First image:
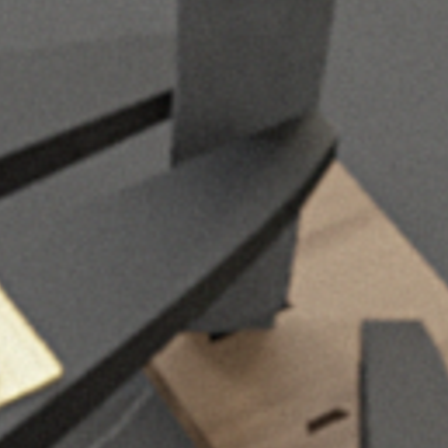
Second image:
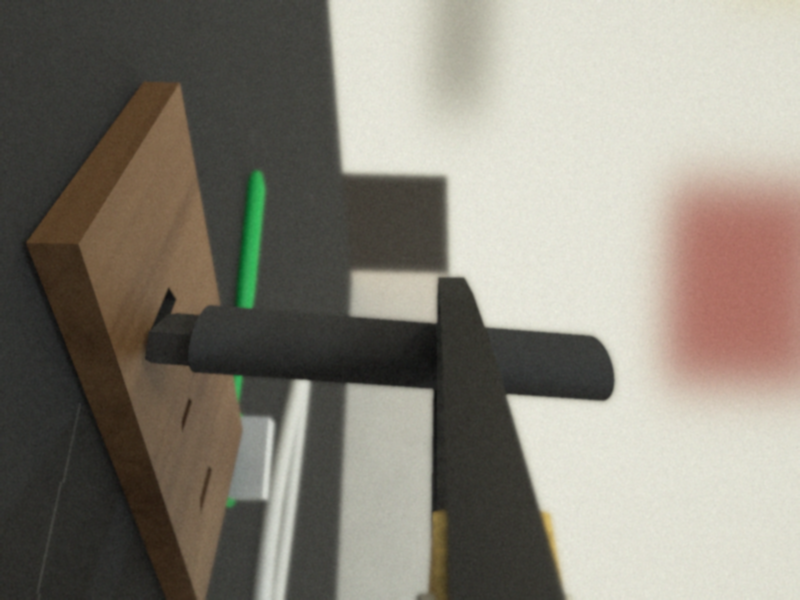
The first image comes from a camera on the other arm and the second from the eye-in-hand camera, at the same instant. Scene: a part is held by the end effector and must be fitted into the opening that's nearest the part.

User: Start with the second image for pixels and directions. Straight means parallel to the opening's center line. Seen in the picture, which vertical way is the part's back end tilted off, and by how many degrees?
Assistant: Down, 3°
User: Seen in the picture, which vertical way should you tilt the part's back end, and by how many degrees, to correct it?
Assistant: Up, 3°
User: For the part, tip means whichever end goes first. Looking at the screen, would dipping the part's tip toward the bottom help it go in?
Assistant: Yes
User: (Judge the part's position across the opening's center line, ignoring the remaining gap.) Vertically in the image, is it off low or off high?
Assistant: Low
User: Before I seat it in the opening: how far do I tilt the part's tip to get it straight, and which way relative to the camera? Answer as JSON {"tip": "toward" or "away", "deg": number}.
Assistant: {"tip": "away", "deg": 3}
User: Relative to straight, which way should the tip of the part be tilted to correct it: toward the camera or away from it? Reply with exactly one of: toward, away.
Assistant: away
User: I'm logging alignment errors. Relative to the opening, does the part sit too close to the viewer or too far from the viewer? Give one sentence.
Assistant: It sits too close to the viewer.
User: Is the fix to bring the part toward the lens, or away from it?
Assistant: Away from the lens, 3.0 mm.
